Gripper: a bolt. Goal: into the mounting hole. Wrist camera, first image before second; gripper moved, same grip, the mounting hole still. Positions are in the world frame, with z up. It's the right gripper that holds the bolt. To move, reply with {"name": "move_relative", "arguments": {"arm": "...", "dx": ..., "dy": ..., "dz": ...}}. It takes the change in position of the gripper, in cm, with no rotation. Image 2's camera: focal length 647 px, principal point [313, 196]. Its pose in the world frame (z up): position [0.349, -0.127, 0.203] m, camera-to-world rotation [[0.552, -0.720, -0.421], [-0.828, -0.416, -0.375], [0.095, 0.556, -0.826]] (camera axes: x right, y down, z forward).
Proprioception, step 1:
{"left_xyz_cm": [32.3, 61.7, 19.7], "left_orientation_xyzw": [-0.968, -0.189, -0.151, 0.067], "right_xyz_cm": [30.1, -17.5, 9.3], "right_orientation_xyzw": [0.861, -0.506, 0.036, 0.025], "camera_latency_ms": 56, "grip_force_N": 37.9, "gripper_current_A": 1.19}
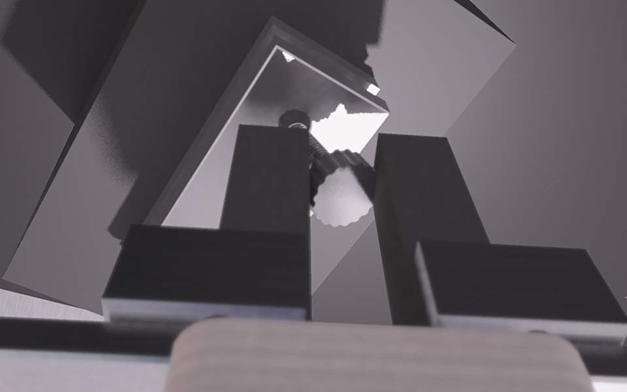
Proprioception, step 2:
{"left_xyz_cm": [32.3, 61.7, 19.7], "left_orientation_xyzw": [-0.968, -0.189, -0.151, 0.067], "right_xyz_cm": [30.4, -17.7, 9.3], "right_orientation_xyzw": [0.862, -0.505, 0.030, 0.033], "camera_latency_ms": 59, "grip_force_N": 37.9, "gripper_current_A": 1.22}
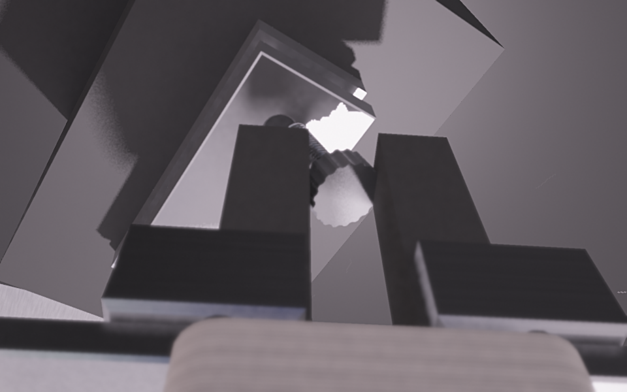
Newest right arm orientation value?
[0.862, -0.505, 0.030, 0.033]
